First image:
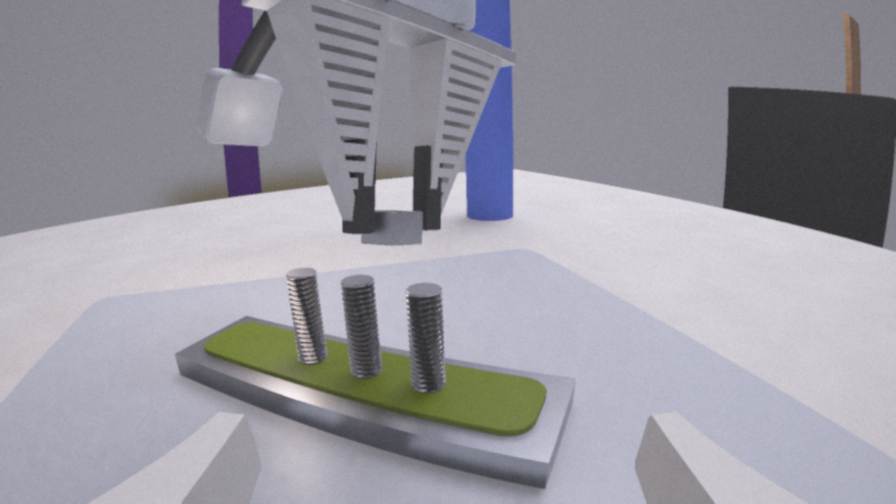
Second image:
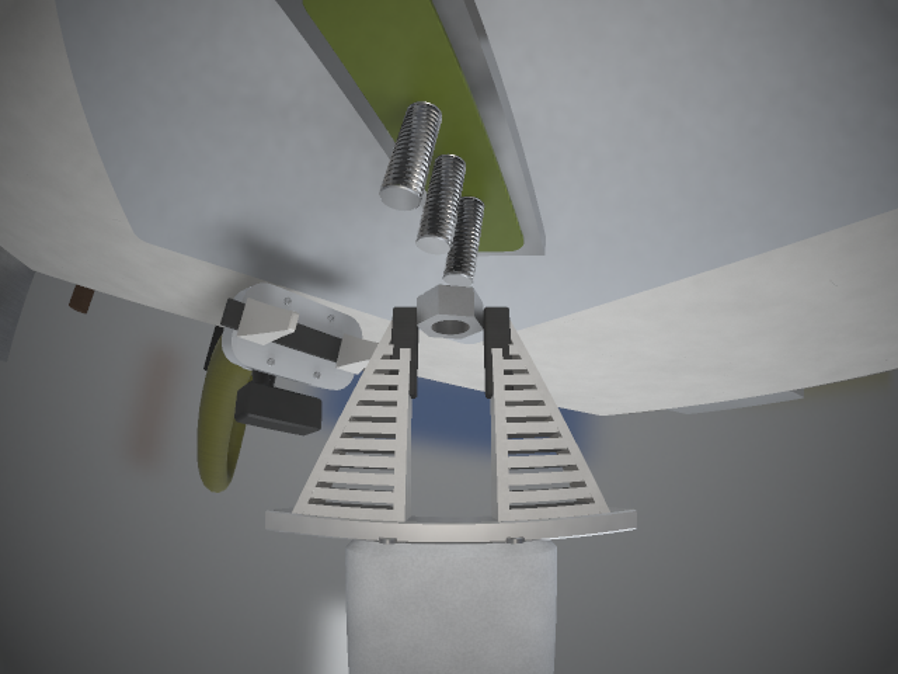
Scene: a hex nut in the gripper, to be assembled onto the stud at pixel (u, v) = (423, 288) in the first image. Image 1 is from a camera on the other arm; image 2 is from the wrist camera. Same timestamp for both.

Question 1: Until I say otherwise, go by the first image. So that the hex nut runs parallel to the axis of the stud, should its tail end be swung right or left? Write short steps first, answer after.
Leading end at (391, 242)
10 mm back along its center line: (391, 211)
If it were straight, that would be at (389, 212)
The difference has a component of 2.1 px right
At about 3.09 px/mm, that's 2.1 / 3.09 = 0.7 mm
Its tail end leans asin(0.7 / 10) = 4° that way, so its leading end points left
Answer: left
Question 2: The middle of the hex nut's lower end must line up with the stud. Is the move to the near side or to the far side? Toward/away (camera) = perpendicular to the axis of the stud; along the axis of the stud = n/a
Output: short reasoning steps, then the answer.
The first image: leading end at (391, 242), stud at (423, 288)
The second image: leading end at (450, 299), stud at (457, 281)
Let g be the gap along the axis, d the offset away from the first image's camera, and s the offset to the right in the first image
s ≈ -9.6 mm
In the first image it looks 15.5 mm out along the axis: 0.94 g + 0.35 d + 0.01 s = 15.5
In the second image it looks 6.3 mm out along the axis: 0.91 g - 0.33 d + 0.27 s = 6.3
Solving: g = 13.1 mm, d = 9.3 mm
Answer: near side
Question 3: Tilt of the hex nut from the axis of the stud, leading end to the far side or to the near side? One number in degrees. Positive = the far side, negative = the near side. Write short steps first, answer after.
Leading end at (391, 242)
10 mm back along its center line: (391, 211)
If it were straight, that would be at (389, 212)
The difference has a component of 0.9 px to the far side
At about 0.59 px/mm, that's 0.9 / 0.59 = 1.5 mm
Its tail end leans asin(1.5 / 10) = 9° that way, so its leading end points to the near side
Answer: -9
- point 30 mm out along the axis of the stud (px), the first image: (419, 194)
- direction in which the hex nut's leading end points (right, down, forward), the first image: [-0.03, 0.99, 0.12]
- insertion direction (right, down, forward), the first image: [0.03, 0.96, 0.28]
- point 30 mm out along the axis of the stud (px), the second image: (444, 358)
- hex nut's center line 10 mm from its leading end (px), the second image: (450, 327)
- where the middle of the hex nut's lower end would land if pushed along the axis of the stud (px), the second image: (456, 264)
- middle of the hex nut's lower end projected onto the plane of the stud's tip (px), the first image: (393, 280)
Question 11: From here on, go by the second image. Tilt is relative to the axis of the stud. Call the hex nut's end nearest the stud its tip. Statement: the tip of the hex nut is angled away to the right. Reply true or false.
false
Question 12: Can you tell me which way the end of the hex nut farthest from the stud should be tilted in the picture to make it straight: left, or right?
Left
